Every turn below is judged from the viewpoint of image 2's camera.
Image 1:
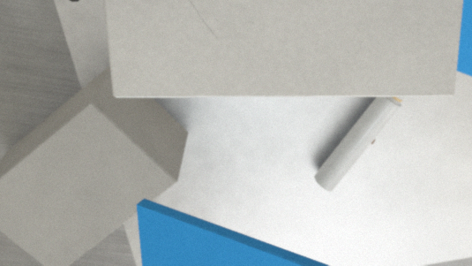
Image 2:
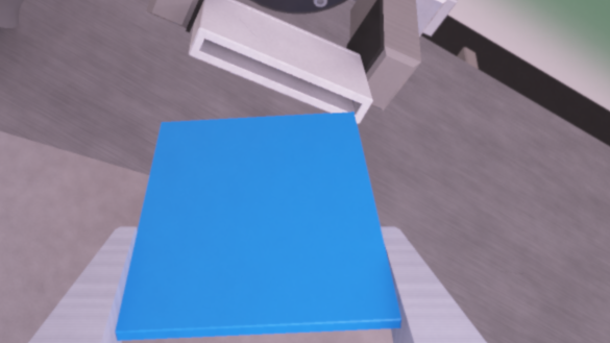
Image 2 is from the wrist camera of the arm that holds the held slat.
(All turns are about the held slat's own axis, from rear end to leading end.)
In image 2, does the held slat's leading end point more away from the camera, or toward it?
Away
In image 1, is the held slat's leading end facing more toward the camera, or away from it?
Toward
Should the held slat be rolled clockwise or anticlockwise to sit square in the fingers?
Clockwise
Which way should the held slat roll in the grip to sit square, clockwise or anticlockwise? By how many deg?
Clockwise, 4 degrees
